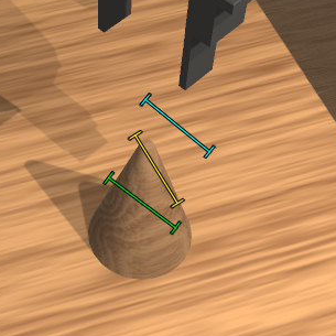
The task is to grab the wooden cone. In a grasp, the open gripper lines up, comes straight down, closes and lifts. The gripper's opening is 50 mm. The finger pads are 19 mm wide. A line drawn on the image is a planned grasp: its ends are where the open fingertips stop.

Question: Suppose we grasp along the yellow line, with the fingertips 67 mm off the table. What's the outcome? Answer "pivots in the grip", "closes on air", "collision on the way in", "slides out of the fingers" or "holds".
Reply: holds
